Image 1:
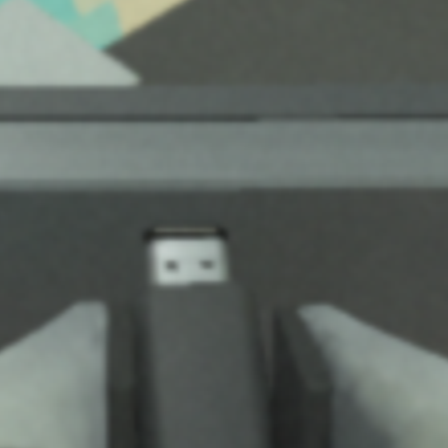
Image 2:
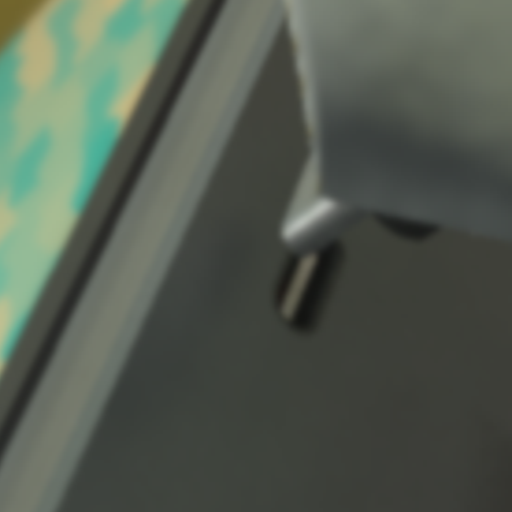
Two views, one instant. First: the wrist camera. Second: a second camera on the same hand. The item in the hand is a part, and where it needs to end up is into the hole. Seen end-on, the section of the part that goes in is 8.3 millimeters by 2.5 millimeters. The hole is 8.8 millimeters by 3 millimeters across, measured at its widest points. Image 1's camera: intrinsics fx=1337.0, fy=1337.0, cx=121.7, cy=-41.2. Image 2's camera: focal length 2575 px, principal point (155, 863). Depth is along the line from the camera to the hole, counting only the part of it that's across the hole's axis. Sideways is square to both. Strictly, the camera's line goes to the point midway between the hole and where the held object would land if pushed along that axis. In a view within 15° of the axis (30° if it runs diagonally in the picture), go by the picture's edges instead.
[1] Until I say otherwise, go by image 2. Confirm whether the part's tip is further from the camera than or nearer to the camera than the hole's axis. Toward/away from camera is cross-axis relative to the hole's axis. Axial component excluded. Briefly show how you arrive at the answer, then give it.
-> Image 2: tip at (308, 208), hole at (309, 274)
Image 1: tip at (186, 245), hole at (185, 236)
Let g be the gap along the axis, d the offset away from image 2's camera, and s the offset downward in image 2
s ≈ -3.1 mm
In image 2 it looks 2.0 mm out along the axis: 0.8 g + 0.6 d + 0.01 s = 2.0
In image 1 it looks 0.0 mm across the axis (right is positive): 0.9 d - 0.44 s = 0.0
Solving: g = 3.7 mm, d = -1.5 mm
=> Nearer
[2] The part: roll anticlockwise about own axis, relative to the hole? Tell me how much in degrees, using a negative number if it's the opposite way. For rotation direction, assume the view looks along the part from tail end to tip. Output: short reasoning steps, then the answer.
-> Across its tip, its midline runs from (293, 193) to (324, 222)
Matched to the hole, that would run from (293, 193) to (324, 222)
So it's rolled about 0°
=> 0
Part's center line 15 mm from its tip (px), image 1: (199, 373)
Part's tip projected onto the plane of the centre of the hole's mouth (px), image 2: (266, 239)
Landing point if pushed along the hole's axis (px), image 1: (184, 216)
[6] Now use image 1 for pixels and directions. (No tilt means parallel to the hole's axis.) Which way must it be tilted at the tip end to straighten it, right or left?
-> right
